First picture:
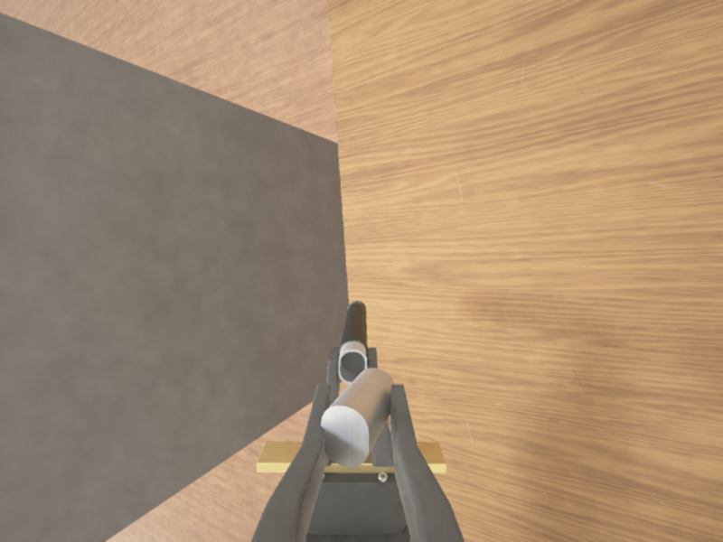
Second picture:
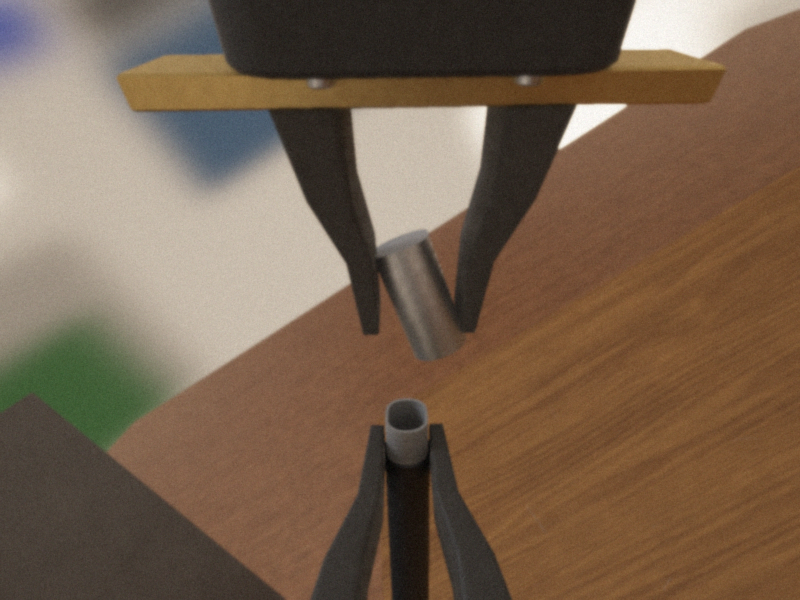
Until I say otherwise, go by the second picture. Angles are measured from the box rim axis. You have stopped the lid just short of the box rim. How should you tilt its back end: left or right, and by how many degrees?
Right, 20°
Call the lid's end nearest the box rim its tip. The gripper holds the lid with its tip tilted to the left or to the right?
The tip is tilted to the right.
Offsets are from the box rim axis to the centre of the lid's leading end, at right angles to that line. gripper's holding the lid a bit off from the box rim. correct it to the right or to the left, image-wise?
to the left
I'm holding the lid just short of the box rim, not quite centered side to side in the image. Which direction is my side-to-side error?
Rightward.
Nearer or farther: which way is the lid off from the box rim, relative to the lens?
Farther
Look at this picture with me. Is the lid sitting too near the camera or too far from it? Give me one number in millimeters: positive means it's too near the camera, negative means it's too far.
-1 mm
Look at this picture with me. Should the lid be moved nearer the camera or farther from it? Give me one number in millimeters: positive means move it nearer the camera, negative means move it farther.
+1 mm
